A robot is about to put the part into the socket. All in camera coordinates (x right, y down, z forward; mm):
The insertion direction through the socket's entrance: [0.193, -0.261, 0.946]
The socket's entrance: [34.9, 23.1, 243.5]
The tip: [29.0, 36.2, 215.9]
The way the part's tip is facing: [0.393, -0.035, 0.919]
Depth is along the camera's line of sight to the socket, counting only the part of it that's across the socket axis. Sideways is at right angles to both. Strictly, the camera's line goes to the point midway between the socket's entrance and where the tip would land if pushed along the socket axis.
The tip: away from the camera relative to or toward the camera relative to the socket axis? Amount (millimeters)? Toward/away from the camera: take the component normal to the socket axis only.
Away, 5.3 mm

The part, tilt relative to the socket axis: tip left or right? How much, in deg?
Right, 14 deg

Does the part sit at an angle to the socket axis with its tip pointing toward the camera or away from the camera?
Away
